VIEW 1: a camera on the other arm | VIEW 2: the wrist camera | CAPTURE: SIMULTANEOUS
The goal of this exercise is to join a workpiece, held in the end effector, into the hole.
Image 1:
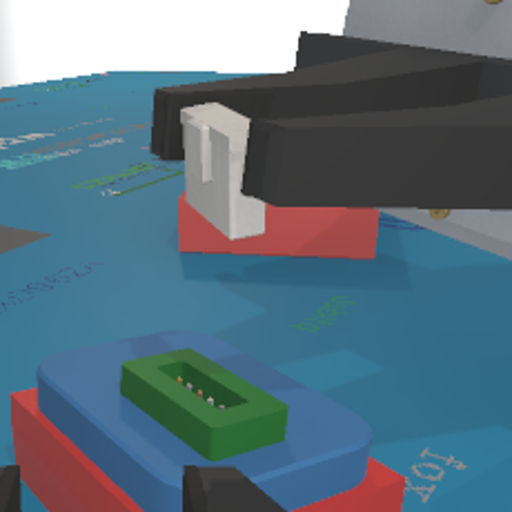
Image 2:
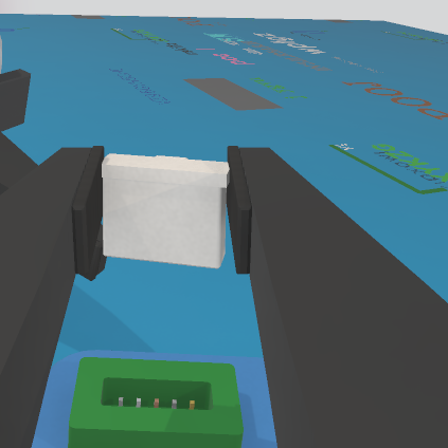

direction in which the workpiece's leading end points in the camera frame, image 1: [0.08, 0.85, 0.52]
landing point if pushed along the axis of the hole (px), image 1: [210, 383]
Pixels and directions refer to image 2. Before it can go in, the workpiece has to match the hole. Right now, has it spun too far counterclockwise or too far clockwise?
clockwise
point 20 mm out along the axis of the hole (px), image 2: [166, 291]
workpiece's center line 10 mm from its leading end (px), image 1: [222, 150]
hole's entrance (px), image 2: [157, 393]
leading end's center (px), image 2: [164, 255]
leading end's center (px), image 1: [223, 217]
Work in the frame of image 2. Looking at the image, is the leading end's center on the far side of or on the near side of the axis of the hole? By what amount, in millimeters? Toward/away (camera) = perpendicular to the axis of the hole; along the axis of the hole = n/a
near side, 1.5 mm
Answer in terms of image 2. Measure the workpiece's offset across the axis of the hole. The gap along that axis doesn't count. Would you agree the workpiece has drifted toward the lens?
Yes
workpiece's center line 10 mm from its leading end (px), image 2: [164, 192]
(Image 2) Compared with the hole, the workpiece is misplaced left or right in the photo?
Left
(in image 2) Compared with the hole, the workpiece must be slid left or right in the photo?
Right
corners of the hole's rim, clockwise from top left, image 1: [154, 367], [183, 360], [250, 402], [219, 410]
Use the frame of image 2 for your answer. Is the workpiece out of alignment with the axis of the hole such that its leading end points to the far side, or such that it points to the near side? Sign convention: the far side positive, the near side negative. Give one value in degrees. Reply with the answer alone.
-9
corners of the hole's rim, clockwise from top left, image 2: [103, 377], [210, 382], [213, 410], [100, 405]
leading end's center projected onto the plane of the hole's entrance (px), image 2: [152, 400]
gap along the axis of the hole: 27.5 mm
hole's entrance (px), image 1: [200, 383]
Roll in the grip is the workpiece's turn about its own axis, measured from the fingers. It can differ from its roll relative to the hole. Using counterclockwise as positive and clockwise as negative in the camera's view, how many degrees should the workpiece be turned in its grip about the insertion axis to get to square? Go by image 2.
+13°
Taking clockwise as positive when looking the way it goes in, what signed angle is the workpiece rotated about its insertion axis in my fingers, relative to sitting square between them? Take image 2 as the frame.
13°
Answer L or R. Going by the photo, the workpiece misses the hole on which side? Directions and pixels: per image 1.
R
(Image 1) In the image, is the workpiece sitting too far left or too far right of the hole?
Right
